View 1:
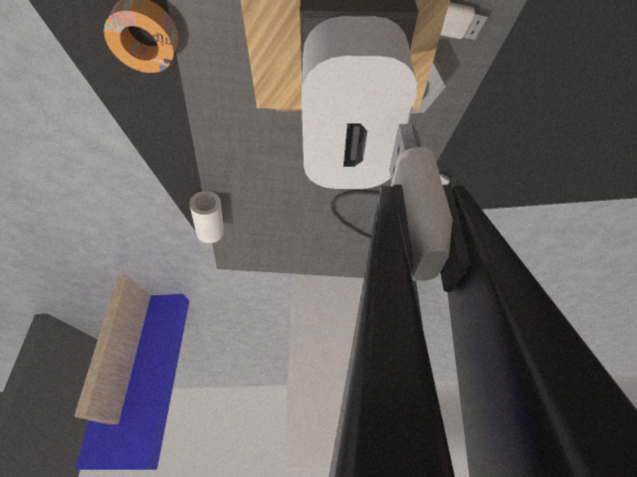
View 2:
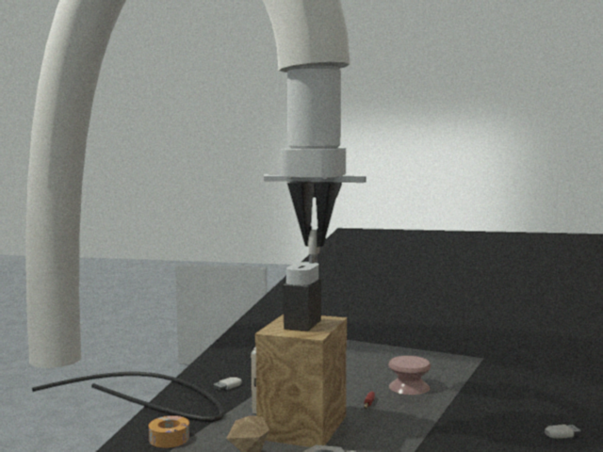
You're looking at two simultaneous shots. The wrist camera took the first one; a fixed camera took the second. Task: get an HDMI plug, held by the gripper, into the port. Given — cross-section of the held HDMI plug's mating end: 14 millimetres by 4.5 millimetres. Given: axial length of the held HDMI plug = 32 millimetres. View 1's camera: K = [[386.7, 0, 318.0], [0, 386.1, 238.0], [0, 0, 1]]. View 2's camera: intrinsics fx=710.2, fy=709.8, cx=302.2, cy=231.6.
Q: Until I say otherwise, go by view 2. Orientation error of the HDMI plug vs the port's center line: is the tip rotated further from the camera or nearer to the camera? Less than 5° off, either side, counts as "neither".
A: neither

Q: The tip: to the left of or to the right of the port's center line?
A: Right

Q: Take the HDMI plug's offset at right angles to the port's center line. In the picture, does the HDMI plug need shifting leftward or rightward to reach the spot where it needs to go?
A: It needs shifting leftward.

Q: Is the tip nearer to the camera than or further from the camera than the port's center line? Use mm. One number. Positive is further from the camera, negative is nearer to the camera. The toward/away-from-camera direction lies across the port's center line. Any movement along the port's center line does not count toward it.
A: 0.4

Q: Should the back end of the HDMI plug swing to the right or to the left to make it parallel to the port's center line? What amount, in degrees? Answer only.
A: 2.4° left

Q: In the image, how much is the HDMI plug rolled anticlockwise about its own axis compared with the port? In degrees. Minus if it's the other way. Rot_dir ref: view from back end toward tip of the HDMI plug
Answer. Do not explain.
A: 0.6
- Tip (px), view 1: (403, 147)
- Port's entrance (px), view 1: (355, 146)
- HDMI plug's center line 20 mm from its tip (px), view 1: (418, 215)
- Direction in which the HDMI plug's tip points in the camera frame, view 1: [-0.04, -0.83, 0.56]
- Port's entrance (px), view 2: (301, 266)
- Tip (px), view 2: (313, 262)
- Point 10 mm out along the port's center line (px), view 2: (301, 256)
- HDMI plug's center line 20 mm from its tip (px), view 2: (314, 242)
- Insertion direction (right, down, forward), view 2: [0.00, 0.99, 0.14]
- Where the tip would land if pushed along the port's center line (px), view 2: (313, 266)
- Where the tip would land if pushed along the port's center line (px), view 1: (401, 134)
